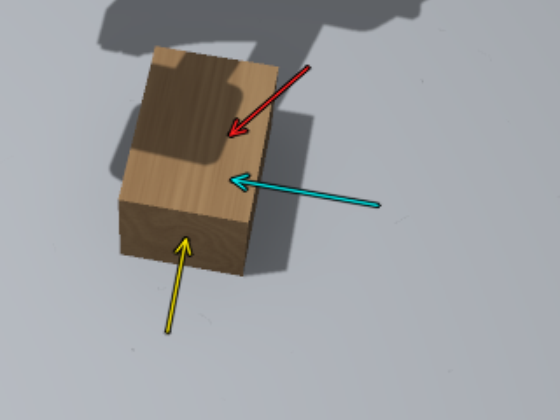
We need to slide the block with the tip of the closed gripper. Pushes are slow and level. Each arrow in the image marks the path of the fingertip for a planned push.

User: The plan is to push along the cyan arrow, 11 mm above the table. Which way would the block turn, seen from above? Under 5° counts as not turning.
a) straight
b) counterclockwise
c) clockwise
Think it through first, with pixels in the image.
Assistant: The push goes from [377, 205] to [232, 179].
In the image, it goes mostly left.
The center of mass is at [198, 161]. Projected to the push's height, it's at [198, 173].
The push's line passes through the center of mass.
Pushing left, through the center of mass, slides it with almost no turn.
Answer: a
